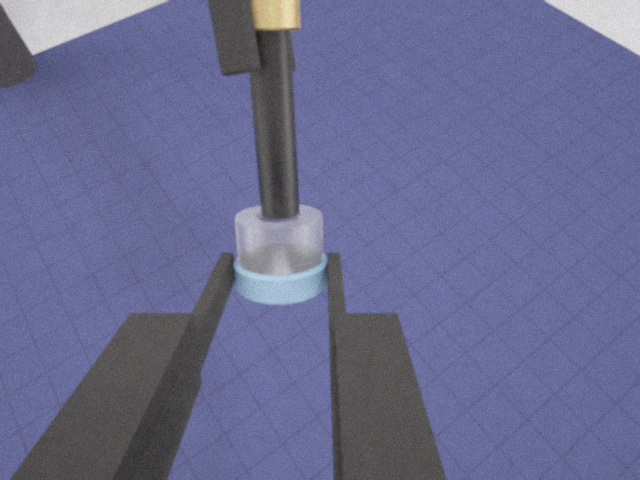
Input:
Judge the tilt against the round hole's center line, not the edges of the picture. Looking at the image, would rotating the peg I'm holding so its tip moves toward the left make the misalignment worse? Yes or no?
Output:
No
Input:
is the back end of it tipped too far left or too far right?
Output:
left
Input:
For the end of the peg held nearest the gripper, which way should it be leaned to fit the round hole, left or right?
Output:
right
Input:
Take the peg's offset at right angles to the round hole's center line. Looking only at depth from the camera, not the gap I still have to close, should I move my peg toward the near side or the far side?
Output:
Toward the far side.
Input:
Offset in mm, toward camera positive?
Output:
2 mm
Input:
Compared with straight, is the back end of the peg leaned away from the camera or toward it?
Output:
Toward the camera
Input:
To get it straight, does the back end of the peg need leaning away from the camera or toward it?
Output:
Away from the camera
